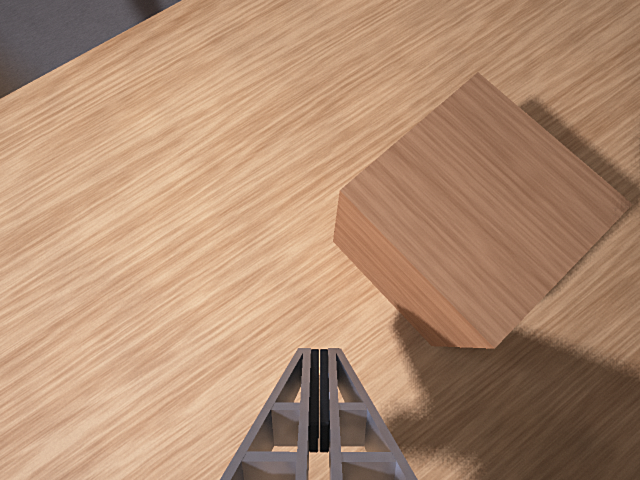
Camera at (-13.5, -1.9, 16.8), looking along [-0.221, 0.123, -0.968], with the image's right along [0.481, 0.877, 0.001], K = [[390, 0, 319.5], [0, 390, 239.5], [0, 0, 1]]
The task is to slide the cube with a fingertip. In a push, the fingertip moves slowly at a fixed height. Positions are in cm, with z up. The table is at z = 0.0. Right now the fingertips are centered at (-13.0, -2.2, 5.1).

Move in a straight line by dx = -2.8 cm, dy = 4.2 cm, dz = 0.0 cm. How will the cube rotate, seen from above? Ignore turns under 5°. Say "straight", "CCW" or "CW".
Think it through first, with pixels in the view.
The push goes from (319, 362) to (393, 213).
In the view, it goes mostly up.
The center of mass is at (451, 226). Projected to the push's height, it's at (473, 208).
The push's line passes left of the center of mass.
Pushing up, left of the center of mass, turns it clockwise.
Answer: CW

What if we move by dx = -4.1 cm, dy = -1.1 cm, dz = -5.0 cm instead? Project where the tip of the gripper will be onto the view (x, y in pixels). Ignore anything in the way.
(250, 281)

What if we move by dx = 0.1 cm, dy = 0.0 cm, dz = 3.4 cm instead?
(323, 376)

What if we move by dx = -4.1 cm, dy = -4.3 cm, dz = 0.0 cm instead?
(127, 308)

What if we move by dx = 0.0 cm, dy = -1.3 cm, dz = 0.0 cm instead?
(279, 384)

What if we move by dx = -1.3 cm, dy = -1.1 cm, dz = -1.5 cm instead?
(270, 340)
